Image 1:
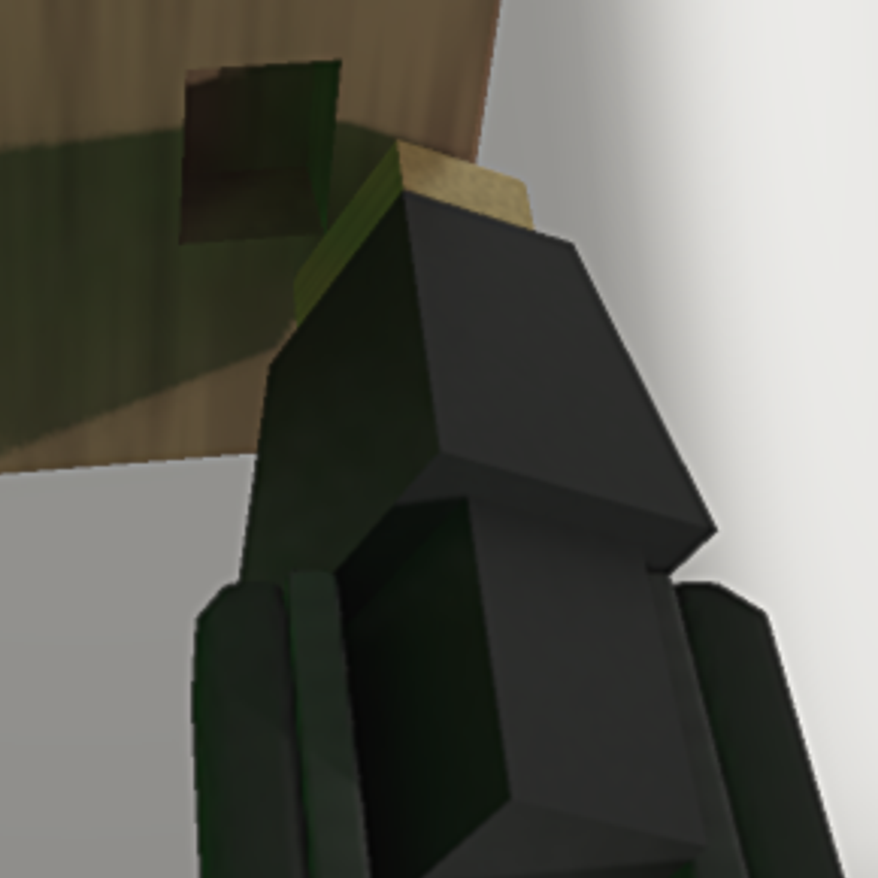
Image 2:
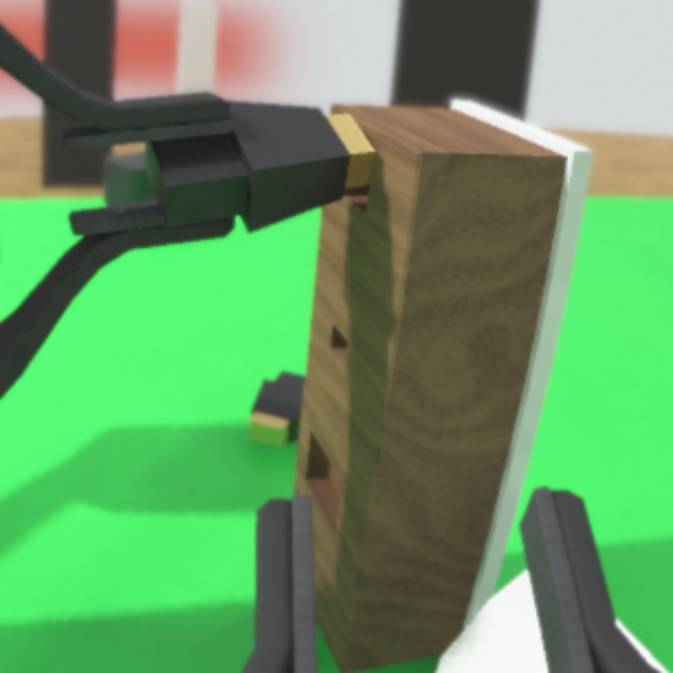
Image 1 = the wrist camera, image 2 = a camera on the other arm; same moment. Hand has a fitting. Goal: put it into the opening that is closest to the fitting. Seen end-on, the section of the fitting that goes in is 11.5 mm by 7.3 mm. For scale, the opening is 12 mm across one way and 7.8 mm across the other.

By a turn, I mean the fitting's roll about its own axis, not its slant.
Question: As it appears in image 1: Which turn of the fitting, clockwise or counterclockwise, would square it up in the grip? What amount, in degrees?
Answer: counterclockwise, 22.9 degrees
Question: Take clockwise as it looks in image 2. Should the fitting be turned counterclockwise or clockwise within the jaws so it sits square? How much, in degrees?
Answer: counterclockwise, 22.9 degrees
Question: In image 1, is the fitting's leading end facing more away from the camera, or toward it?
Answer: away
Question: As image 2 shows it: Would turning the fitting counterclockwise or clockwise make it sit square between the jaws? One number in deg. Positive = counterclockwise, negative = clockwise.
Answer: +22.9
